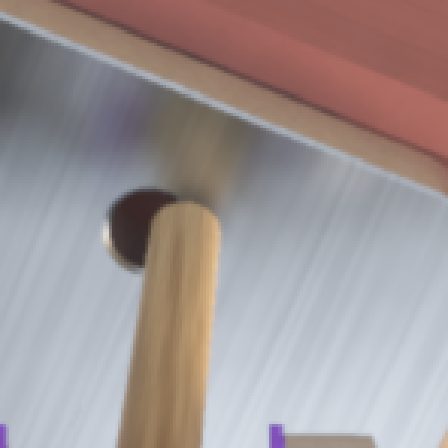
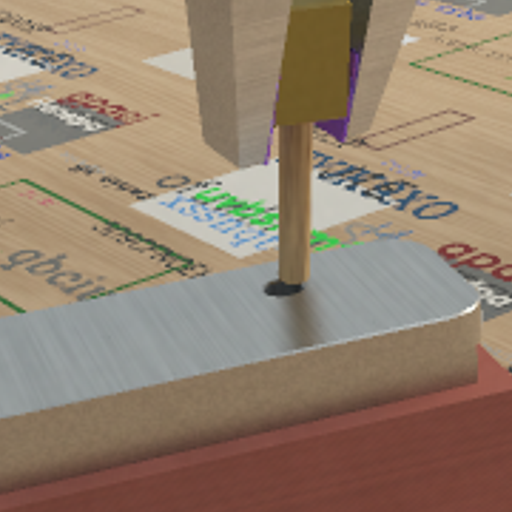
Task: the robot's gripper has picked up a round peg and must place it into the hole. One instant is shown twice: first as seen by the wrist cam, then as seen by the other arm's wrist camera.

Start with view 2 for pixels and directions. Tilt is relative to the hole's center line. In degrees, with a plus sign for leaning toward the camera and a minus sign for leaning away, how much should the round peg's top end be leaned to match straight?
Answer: -9°
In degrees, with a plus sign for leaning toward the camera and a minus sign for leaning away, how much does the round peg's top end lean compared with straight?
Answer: +9°
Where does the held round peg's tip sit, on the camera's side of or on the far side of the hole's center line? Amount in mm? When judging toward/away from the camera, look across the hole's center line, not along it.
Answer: Far side, 3 mm
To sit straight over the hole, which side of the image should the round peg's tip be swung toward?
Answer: Right
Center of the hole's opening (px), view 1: (149, 232)
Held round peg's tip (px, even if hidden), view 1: (186, 228)
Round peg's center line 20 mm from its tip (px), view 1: (163, 408)
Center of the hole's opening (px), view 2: (283, 287)
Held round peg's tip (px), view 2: (293, 277)
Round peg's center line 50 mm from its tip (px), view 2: (298, 18)
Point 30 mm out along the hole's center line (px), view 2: (267, 128)
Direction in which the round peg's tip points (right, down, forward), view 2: [-0.04, 0.79, 0.61]
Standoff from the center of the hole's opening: 1 mm
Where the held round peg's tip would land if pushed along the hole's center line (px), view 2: (294, 280)
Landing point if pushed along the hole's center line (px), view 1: (186, 224)
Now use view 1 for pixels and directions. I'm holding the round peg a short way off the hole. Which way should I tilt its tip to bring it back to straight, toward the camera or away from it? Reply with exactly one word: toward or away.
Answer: away
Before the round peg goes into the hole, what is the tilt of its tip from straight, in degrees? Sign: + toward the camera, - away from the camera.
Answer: +10°
